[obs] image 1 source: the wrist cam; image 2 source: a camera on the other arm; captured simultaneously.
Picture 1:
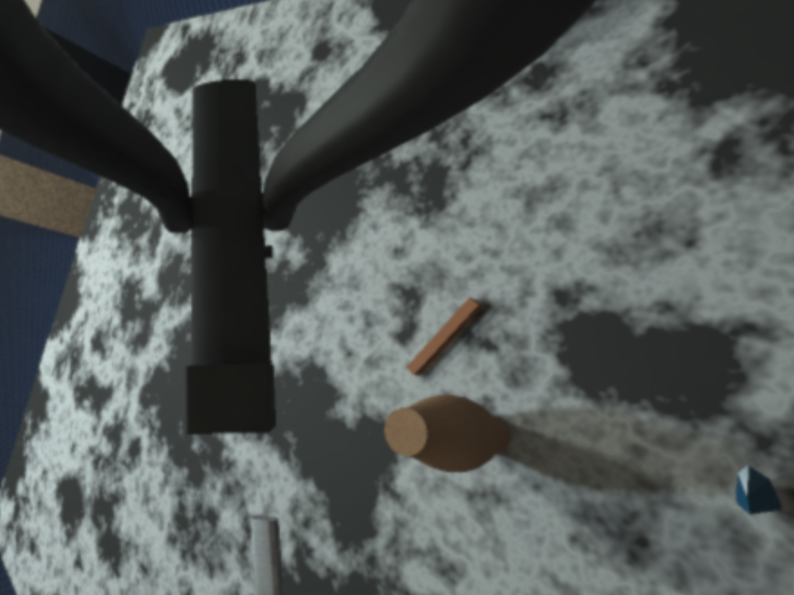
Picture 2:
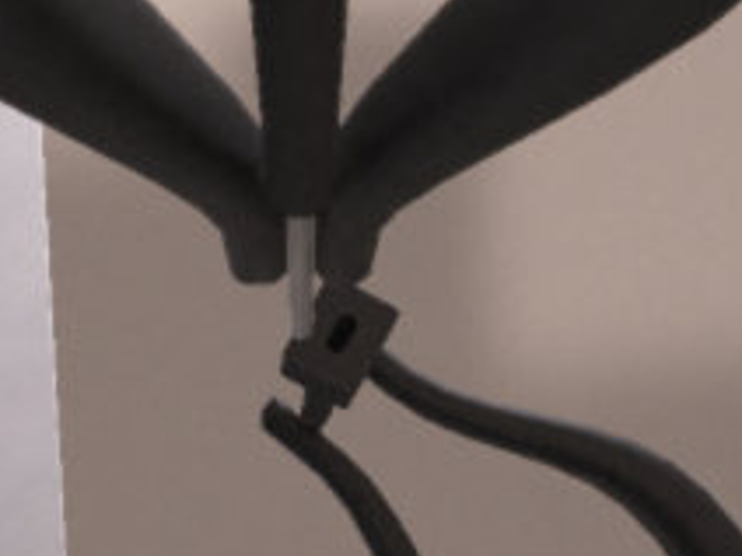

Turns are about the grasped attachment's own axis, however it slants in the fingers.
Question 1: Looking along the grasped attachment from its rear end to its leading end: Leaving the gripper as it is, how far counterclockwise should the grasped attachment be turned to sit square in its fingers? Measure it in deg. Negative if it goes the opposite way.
10.2
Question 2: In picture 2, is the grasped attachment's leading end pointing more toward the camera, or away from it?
toward
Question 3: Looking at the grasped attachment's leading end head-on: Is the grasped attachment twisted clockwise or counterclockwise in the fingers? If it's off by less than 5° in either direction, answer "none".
counterclockwise
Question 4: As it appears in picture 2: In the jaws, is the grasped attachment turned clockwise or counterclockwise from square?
counterclockwise
